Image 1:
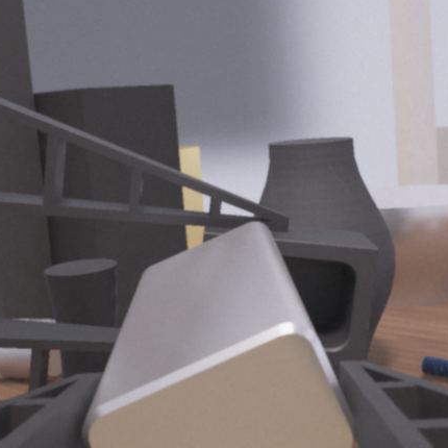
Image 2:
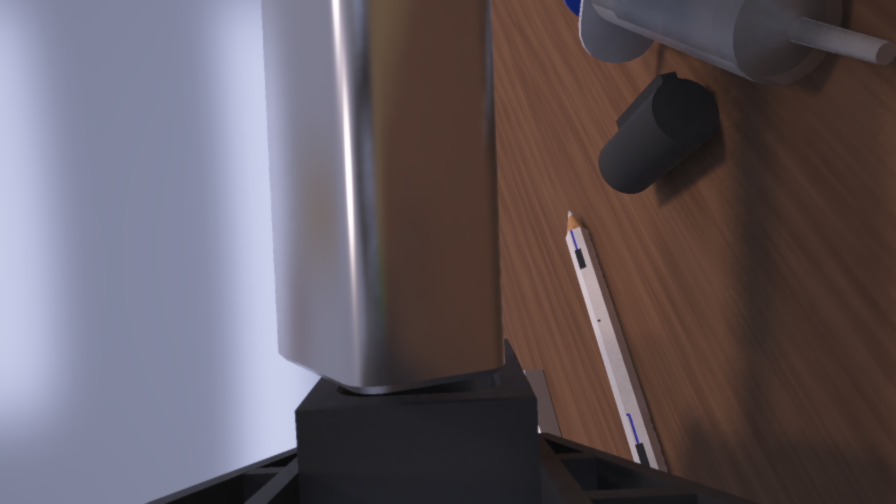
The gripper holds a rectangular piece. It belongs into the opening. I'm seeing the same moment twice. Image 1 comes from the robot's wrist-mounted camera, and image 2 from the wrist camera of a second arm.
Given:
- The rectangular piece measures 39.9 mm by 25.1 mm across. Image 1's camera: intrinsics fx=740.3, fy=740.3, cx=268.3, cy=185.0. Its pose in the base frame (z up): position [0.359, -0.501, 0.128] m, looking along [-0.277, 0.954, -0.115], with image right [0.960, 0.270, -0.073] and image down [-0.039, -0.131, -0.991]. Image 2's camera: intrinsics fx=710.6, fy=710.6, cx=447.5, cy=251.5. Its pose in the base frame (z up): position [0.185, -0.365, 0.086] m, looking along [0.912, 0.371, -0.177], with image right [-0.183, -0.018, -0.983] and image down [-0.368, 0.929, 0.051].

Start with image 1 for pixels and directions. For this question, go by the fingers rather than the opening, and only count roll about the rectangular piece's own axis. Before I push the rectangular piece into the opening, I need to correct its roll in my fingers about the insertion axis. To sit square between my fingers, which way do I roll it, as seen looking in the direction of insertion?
Clockwise
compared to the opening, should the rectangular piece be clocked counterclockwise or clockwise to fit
clockwise
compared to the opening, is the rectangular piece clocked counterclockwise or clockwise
counterclockwise
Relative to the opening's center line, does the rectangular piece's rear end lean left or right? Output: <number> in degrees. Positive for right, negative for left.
1
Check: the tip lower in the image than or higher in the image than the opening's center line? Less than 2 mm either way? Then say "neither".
higher
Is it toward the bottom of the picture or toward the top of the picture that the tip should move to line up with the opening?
down
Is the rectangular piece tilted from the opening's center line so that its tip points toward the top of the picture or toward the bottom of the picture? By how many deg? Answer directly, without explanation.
up, 1°
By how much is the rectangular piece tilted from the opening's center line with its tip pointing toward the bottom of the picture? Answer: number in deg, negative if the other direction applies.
-1
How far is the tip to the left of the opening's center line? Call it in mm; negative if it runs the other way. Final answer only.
20.0
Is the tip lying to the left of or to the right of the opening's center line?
left
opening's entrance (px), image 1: [285, 302]
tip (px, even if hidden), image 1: [217, 282]
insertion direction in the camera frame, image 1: [-0.06, -0.11, 0.99]
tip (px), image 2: [383, 364]
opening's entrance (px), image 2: [421, 366]
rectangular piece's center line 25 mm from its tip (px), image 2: [376, 209]
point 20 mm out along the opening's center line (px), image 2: [416, 262]
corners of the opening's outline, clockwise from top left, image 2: [365, 349], [485, 343], [498, 389], [335, 397]
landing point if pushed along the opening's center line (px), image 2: [384, 394]
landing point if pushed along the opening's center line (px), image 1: [217, 278]
